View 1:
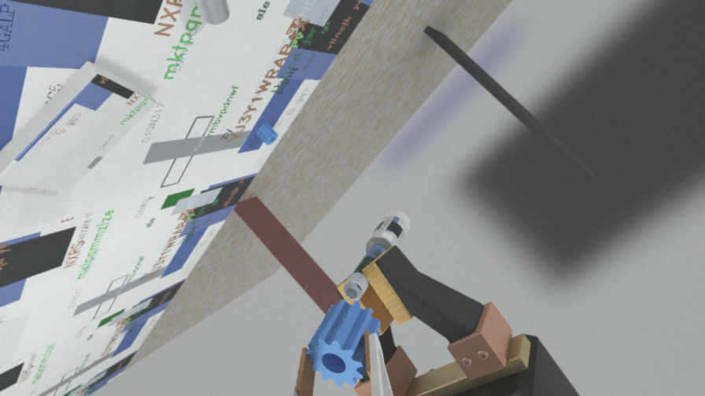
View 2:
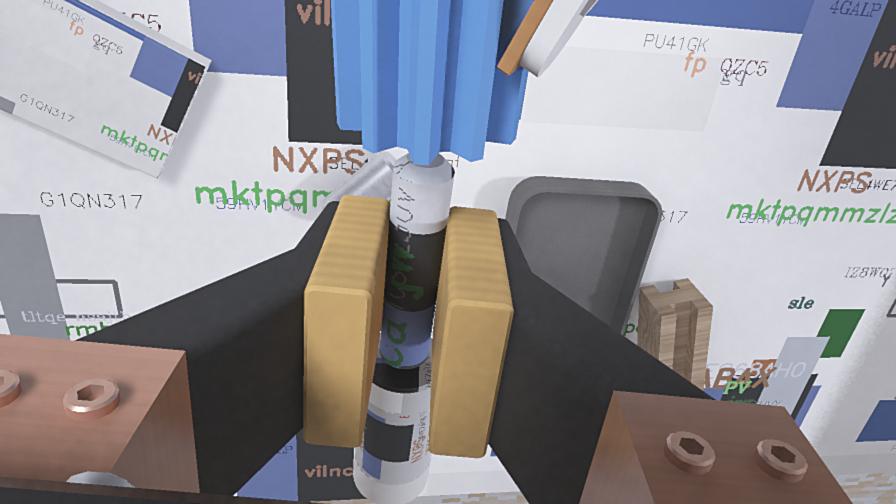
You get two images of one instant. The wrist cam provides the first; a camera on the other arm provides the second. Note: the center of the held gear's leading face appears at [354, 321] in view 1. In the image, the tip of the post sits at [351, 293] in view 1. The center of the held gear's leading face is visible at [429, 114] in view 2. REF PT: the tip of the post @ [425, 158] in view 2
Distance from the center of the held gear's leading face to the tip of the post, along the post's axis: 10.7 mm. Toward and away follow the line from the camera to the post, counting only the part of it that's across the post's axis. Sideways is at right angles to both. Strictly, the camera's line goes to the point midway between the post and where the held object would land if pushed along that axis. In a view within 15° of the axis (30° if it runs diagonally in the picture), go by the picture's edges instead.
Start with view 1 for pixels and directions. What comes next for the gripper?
Tilt the held gear's tail end 2° to the left and 4° toward the viewer, pivoting on its leading end. Shift the held gear 7 mm to the left and 3 mm toward the viewer. Then guide it straight on.
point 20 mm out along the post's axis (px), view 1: [333, 320]
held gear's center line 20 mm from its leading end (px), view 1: [336, 357]
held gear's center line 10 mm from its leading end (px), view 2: [433, 38]
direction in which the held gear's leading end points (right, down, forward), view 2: [-0.07, 0.75, 0.66]
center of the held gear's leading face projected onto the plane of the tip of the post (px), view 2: [421, 186]
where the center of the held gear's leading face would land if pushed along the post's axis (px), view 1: [362, 307]
